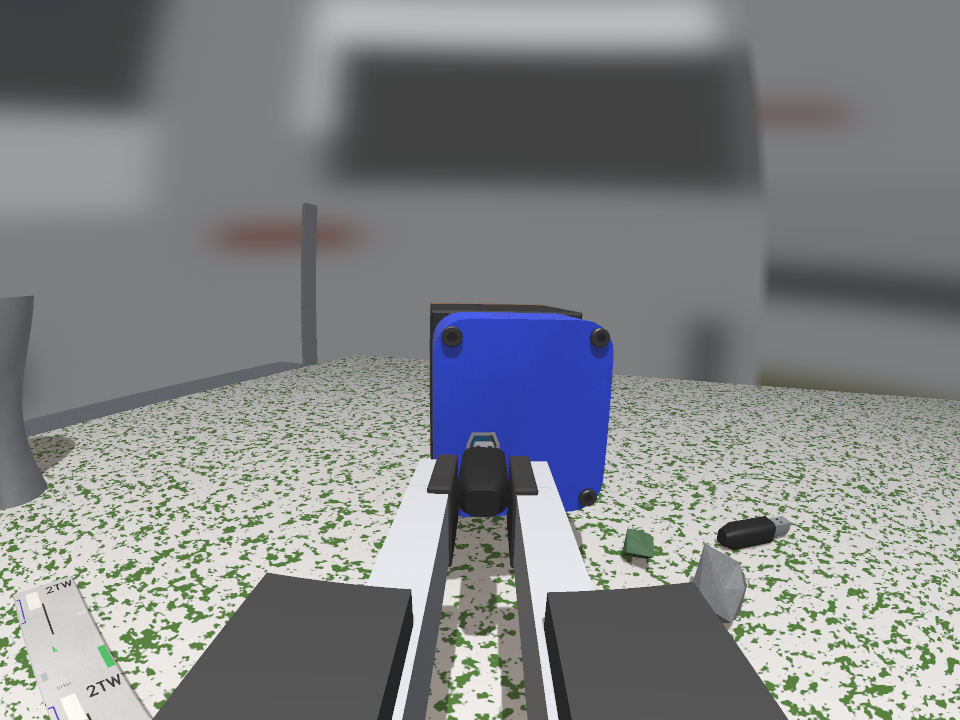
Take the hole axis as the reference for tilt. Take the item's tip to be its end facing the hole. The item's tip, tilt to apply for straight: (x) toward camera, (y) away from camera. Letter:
x

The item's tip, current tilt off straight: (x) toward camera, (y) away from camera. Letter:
y

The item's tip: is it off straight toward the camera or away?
Away, by 5°.

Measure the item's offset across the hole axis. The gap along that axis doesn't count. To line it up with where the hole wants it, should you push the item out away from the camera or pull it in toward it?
Pull in

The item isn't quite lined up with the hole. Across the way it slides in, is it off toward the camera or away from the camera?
away

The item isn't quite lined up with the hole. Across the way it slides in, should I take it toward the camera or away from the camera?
toward

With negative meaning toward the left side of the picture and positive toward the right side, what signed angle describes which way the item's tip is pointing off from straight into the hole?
+6°
